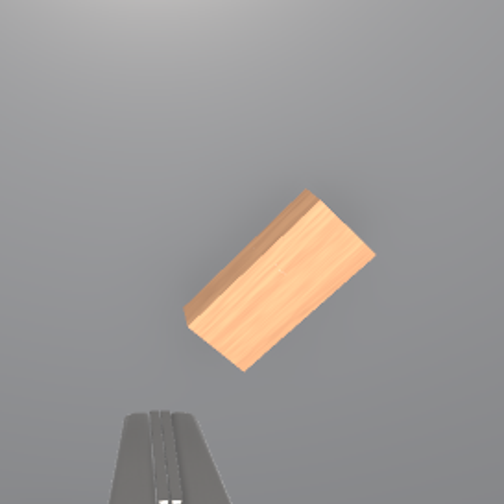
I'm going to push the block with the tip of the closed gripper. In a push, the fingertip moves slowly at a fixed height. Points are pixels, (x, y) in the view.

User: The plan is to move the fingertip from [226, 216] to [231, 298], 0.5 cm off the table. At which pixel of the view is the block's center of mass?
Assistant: [273, 282]

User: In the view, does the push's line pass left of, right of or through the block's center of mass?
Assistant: Left of it

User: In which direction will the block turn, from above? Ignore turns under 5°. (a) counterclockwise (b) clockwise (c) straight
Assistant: a
